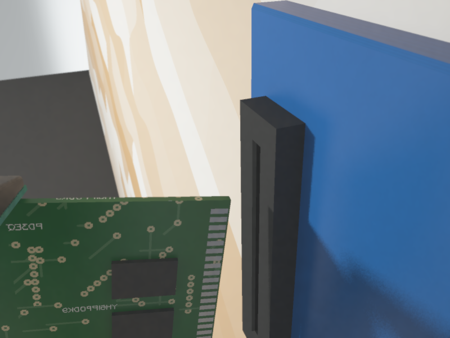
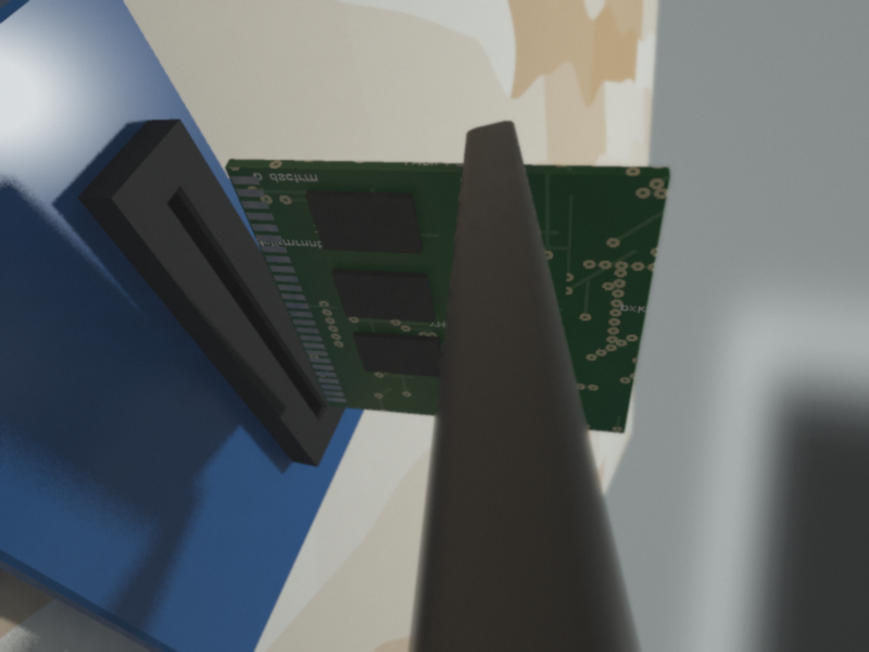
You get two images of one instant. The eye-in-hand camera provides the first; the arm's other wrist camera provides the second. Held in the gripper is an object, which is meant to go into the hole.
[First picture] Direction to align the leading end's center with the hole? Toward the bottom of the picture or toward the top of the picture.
Up
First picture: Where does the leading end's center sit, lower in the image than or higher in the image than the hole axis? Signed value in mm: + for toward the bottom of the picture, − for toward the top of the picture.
8
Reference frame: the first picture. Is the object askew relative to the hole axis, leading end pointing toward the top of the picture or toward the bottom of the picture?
Down
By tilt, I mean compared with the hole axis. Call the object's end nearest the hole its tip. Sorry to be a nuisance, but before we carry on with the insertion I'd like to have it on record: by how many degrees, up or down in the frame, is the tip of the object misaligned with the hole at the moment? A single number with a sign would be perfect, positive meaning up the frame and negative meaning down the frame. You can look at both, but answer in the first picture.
-12°
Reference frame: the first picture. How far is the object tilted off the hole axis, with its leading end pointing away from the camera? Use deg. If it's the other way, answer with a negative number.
-1
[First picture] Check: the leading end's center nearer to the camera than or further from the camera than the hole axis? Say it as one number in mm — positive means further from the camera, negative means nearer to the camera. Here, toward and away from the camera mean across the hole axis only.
4
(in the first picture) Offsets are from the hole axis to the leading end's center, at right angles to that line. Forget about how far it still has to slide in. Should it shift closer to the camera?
Yes
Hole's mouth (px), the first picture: (255, 253)
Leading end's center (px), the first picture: (216, 299)
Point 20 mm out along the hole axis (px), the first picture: (172, 276)
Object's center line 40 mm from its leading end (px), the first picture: (28, 313)
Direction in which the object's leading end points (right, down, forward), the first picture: [0.97, 0.00, 0.25]
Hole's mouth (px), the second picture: (261, 323)
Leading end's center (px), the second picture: (287, 306)
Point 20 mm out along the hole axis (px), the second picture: (363, 335)
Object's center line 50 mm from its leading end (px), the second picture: (625, 327)
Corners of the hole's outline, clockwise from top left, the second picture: (180, 191), (324, 407), (319, 418), (170, 203)
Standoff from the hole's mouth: 11 mm
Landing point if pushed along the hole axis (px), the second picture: (231, 300)
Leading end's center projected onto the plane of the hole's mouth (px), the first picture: (259, 286)
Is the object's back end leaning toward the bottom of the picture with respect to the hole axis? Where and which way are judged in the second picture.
No
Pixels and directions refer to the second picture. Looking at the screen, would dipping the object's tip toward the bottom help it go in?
No
